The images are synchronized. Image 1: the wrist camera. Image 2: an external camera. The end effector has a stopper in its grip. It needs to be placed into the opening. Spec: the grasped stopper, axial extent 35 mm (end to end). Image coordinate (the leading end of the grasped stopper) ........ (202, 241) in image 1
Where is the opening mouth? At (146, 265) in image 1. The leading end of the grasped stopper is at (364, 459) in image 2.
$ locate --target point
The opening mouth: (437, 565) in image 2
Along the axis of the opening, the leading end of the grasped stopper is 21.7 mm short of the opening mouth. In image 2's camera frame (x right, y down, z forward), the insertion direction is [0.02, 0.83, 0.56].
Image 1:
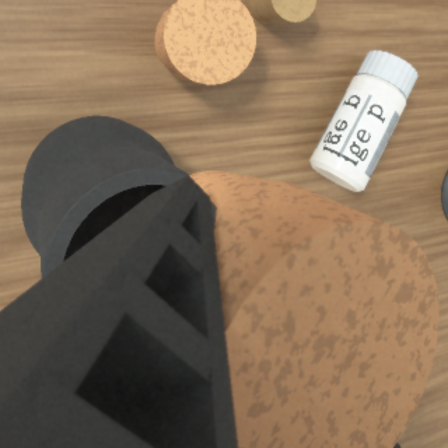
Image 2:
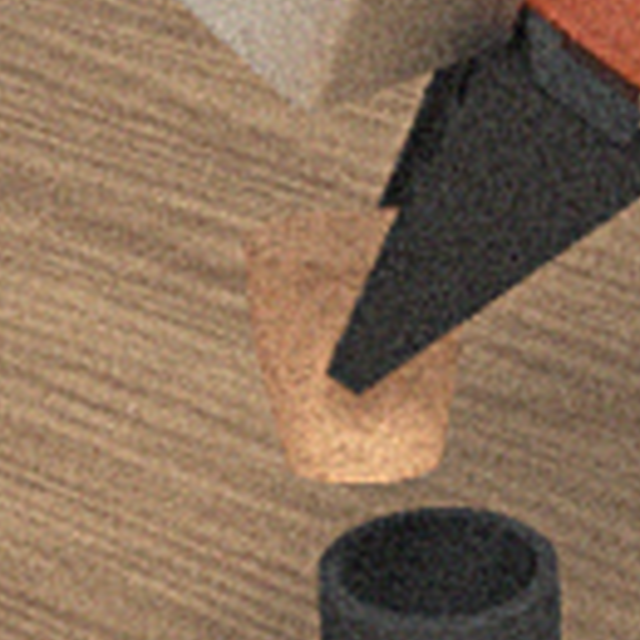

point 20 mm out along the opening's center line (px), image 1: (170, 304)
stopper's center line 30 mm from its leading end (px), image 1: (308, 342)
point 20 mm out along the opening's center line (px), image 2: (432, 454)
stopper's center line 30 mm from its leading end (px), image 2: (354, 269)
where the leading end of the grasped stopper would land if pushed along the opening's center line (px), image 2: (371, 579)
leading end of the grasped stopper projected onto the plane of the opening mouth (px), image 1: (170, 211)
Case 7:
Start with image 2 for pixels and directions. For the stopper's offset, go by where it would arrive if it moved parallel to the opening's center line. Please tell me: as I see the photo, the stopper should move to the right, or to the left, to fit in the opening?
To the right
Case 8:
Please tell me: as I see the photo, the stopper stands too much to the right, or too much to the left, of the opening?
Too much to the left
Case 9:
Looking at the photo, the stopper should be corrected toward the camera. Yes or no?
No
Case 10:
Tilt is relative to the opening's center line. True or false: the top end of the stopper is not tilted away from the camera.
False
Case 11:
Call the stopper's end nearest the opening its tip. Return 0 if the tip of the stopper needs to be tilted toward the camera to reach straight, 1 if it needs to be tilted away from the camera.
1
